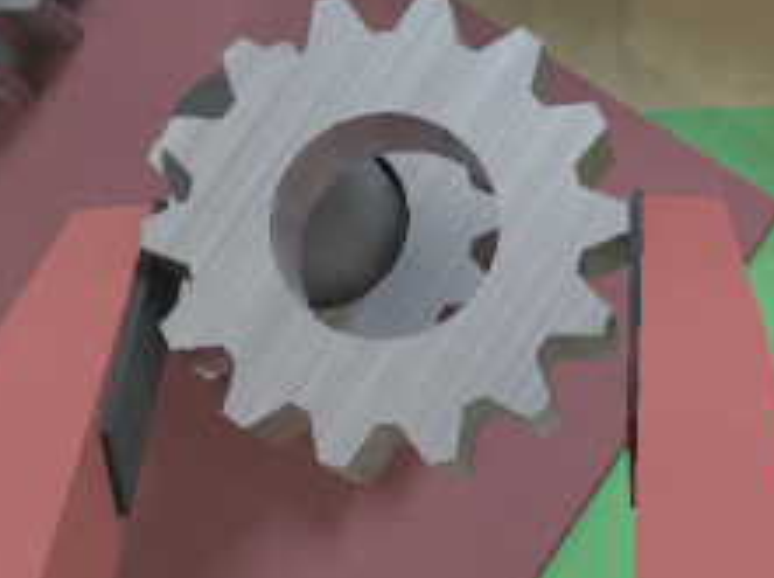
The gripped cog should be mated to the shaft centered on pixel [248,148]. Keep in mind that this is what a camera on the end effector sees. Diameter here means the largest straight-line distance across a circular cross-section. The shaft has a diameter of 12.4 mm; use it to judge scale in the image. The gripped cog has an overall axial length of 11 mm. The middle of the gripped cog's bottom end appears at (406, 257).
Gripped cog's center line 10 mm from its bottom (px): (387, 229)
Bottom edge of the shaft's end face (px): (246, 234)
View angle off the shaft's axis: 20 degrees
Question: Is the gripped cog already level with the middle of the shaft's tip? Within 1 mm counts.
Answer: No
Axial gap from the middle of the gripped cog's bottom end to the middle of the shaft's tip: 8.8 mm
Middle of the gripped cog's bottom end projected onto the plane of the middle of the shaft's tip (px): (430, 284)
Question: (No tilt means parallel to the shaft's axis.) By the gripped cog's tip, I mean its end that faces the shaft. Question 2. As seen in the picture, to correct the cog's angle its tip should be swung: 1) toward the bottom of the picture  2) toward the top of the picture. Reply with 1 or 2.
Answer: 1
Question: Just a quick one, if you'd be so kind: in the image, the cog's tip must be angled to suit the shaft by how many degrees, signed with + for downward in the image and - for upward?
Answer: +3°
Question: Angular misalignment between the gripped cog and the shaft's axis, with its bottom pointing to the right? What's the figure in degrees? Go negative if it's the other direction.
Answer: -4
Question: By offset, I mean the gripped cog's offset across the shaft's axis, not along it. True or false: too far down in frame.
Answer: True
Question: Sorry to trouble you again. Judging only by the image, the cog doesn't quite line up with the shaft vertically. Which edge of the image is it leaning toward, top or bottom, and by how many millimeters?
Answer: Bottom, 10.0 mm
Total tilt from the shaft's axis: 5 degrees
